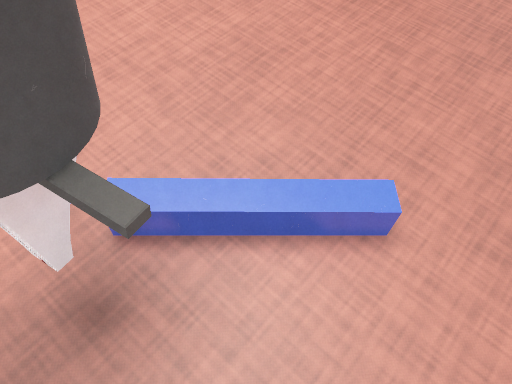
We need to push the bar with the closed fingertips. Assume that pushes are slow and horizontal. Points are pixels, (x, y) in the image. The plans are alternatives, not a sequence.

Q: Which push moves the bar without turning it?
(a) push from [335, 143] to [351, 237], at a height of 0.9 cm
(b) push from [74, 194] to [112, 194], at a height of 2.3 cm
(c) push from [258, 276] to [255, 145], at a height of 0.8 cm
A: (b)

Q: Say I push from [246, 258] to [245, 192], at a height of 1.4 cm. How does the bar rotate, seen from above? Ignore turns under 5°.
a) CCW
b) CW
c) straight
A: b

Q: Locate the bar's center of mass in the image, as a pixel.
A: [252, 207]

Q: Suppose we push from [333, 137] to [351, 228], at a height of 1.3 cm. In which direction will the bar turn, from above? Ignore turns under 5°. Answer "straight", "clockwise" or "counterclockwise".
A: clockwise

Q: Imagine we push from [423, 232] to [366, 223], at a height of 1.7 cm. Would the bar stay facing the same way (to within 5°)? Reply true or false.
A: true

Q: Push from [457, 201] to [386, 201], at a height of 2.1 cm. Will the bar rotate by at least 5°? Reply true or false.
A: false

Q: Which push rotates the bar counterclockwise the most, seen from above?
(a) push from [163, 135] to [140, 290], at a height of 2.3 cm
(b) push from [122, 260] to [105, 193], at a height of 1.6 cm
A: (a)
